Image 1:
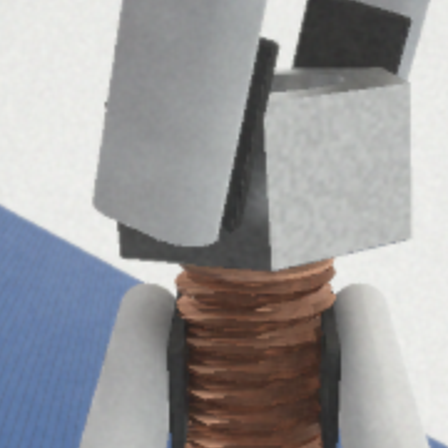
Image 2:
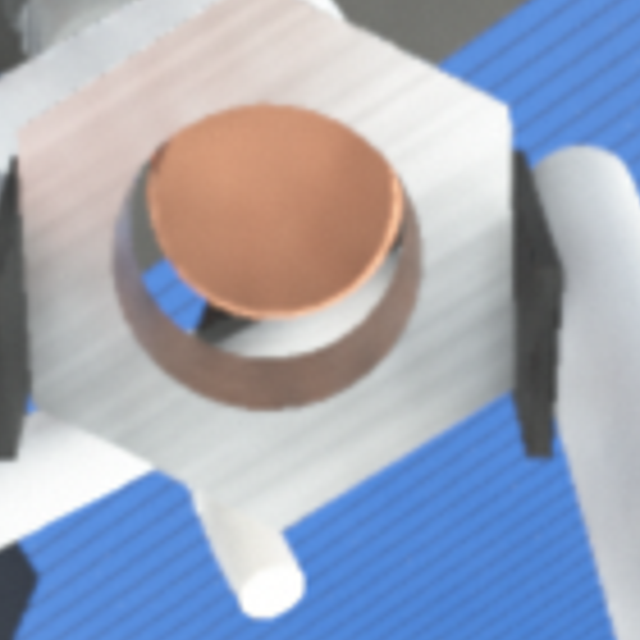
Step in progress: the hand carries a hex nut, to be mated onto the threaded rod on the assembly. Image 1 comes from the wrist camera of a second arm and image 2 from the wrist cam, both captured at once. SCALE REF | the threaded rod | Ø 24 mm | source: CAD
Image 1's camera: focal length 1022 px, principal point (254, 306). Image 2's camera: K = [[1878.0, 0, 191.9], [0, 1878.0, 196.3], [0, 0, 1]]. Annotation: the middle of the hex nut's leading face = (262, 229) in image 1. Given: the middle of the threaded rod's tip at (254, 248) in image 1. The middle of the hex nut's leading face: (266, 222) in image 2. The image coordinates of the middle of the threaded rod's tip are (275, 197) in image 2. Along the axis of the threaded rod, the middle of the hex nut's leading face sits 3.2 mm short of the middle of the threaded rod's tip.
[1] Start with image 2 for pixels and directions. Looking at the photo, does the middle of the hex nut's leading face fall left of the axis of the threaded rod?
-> Yes

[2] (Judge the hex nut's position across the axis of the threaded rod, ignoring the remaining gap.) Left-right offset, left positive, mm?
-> 0.8 mm

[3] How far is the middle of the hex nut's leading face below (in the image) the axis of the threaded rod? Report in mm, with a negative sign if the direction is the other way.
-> 1.7

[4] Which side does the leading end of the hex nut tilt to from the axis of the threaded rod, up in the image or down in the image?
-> Down

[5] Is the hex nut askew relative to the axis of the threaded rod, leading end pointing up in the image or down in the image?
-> Down
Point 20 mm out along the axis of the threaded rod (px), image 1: (254, 108)
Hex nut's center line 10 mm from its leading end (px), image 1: (258, 159)
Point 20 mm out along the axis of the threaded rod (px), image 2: (281, 243)
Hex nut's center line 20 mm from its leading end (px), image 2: (266, 258)
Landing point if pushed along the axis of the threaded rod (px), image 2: (266, 215)
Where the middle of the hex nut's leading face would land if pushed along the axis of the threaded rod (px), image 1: (262, 251)

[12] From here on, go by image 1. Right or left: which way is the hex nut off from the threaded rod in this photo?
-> It's off to the right.

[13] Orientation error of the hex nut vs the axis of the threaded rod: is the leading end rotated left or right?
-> Right
